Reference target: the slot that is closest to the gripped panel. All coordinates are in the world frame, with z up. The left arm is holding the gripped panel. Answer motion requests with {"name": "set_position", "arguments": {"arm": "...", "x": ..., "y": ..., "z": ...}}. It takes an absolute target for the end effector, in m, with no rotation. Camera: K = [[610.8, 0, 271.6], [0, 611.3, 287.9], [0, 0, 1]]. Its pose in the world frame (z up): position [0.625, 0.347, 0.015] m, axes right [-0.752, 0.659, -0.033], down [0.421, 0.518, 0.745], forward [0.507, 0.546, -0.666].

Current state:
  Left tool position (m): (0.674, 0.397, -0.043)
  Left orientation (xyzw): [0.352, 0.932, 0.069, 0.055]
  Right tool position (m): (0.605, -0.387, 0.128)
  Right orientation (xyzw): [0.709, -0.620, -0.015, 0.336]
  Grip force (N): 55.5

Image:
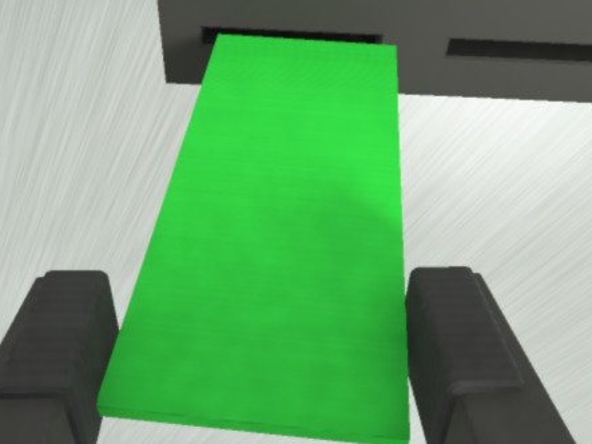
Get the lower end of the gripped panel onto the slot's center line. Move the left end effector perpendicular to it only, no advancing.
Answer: {"name": "set_position", "arguments": {"arm": "left", "x": 0.677, "y": 0.395, "z": -0.043}}

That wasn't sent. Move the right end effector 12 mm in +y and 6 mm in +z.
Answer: {"name": "set_position", "arguments": {"arm": "right", "x": 0.605, "y": -0.375, "z": 0.134}}
